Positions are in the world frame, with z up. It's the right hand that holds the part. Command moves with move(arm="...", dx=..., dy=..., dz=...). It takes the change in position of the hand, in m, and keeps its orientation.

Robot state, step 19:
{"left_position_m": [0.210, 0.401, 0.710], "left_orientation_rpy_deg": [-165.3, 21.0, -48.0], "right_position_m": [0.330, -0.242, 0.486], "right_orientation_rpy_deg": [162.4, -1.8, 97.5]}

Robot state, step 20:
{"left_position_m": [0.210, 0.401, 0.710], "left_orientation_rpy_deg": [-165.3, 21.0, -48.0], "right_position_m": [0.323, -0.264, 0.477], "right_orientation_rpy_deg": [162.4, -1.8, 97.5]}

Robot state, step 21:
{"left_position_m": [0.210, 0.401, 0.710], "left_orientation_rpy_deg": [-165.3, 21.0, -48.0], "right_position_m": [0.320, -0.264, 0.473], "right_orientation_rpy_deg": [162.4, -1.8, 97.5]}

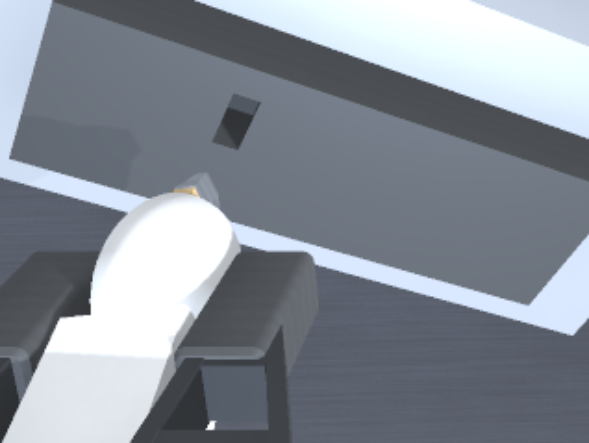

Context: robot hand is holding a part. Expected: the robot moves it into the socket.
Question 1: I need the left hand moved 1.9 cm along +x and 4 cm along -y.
move(arm="left", dx=0.019, dy=-0.040, dz=0.000)

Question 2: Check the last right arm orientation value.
[162.4, -1.8, 97.5]

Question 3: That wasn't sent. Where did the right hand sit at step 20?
[0.323, -0.264, 0.477]
